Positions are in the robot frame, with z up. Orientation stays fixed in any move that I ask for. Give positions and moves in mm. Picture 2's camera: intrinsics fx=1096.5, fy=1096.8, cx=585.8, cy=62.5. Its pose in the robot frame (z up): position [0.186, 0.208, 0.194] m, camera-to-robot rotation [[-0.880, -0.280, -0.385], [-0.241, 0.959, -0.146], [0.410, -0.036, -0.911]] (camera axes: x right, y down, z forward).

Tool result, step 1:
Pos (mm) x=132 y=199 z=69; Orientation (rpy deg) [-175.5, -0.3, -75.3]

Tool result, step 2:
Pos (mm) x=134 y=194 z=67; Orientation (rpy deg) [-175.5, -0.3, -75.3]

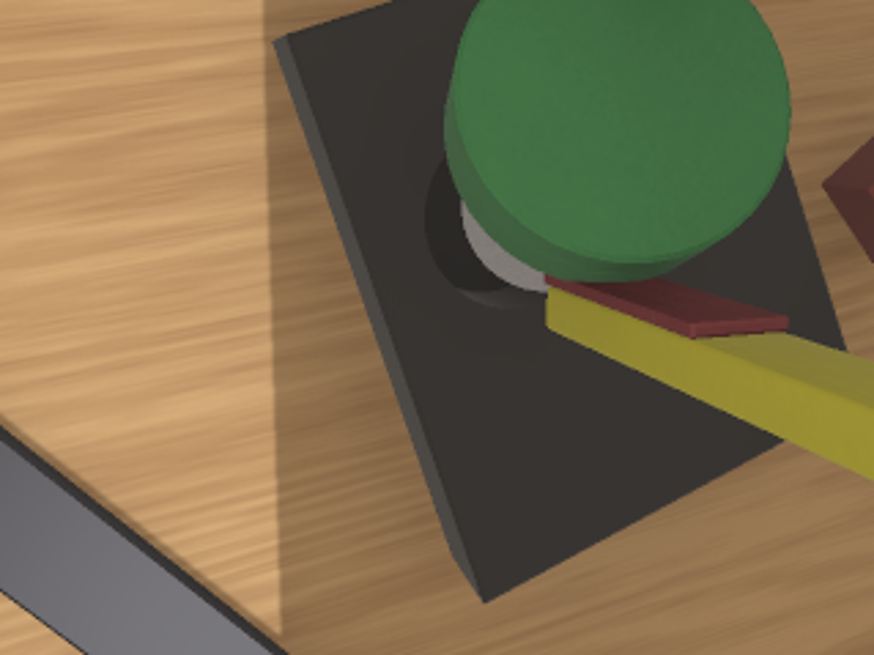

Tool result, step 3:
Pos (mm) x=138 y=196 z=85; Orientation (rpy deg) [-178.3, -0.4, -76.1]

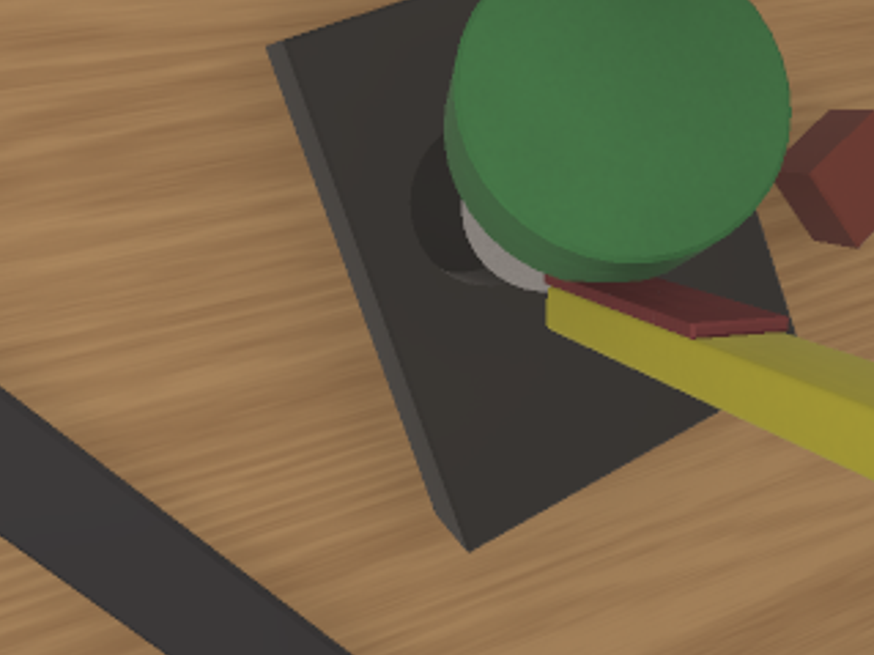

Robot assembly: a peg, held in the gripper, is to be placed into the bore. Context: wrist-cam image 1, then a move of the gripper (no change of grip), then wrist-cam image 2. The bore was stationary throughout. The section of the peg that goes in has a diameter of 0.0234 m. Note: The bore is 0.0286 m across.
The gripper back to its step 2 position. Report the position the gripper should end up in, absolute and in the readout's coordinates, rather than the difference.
x=134 y=194 z=67
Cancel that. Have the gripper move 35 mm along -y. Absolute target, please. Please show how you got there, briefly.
Now at x=138 y=196 z=85
Move by x=0 y=-35 z=0
x: 138 + 0 = 138
y: 196 - 35 = 161
z: 85 + 0 = 85
Answer: x=138 y=161 z=85
